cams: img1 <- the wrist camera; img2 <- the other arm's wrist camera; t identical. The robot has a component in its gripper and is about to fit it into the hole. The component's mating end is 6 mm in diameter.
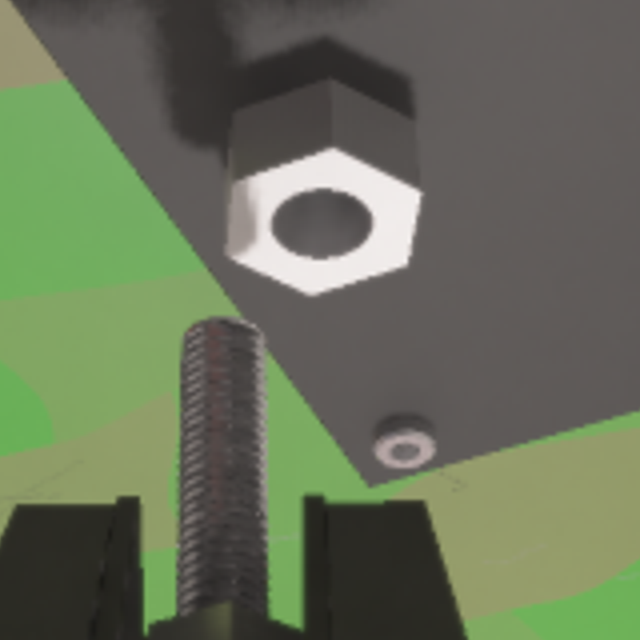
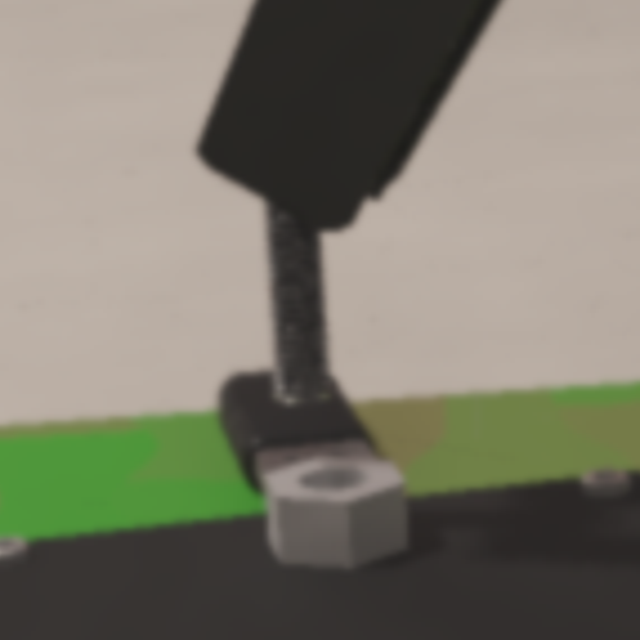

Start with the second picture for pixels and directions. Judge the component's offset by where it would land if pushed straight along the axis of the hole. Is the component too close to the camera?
No.

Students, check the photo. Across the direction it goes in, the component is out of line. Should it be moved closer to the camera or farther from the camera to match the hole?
Closer

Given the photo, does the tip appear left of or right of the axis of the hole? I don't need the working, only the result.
left

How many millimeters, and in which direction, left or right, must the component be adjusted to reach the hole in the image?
2.5 mm, right

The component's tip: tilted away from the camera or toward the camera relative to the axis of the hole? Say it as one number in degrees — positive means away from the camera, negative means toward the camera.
0
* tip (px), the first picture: [223, 341]
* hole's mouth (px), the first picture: [322, 224]
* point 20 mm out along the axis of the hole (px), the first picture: [330, 457]
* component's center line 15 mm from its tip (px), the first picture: [223, 521]
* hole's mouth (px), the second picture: [334, 478]
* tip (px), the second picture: [303, 394]
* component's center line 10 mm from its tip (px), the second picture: [297, 297]
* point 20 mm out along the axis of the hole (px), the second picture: [321, 281]
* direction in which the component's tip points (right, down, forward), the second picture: [0.07, 0.93, 0.36]
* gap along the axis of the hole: 6.5 mm
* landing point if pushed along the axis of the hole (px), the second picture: [307, 456]
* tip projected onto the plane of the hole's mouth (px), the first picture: [224, 270]
